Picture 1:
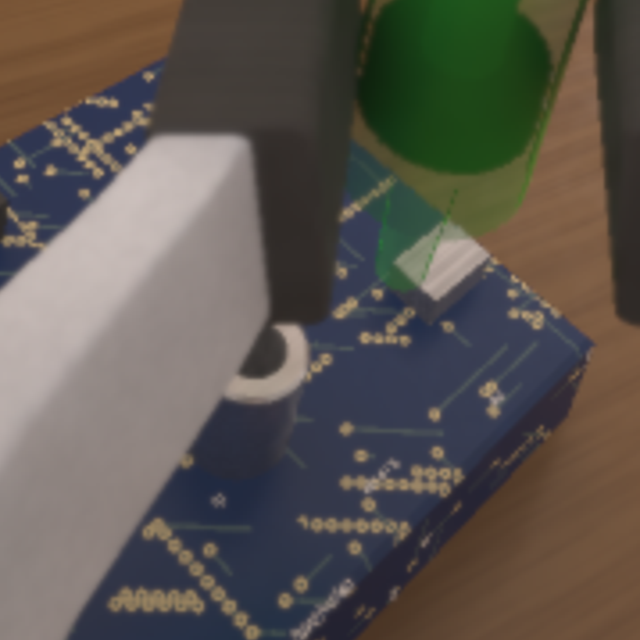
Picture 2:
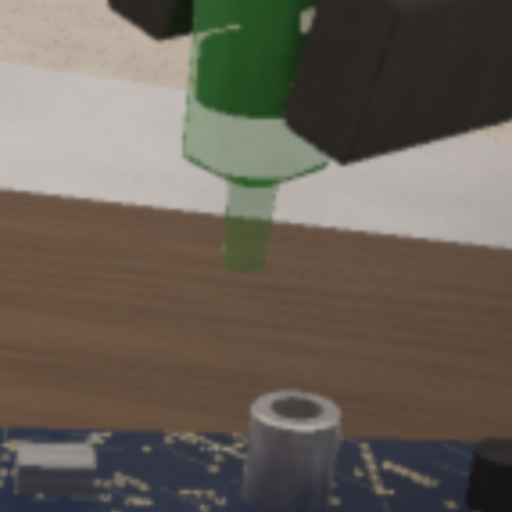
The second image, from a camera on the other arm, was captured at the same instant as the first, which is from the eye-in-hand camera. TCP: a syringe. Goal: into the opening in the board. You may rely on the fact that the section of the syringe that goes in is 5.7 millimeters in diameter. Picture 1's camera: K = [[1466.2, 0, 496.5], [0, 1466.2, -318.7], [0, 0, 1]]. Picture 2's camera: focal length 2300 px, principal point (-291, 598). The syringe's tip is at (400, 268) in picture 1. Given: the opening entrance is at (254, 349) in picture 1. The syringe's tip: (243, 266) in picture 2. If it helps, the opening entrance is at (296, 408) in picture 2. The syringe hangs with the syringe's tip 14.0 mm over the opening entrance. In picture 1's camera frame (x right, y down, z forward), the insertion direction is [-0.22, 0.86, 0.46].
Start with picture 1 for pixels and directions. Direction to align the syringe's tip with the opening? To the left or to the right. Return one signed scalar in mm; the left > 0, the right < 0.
+11
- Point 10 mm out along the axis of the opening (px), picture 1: (271, 276)
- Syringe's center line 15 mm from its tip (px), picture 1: (434, 146)
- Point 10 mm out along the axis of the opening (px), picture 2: (306, 328)
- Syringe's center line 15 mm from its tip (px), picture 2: (257, 141)
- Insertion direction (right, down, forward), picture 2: [0.01, 0.87, 0.49]
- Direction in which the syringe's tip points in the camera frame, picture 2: [0.01, 0.87, 0.49]
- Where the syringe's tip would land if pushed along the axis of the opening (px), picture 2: (231, 376)
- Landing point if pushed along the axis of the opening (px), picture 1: (371, 371)

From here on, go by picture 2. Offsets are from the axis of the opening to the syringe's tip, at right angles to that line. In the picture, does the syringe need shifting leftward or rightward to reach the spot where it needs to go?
It needs shifting rightward.

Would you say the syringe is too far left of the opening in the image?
Yes
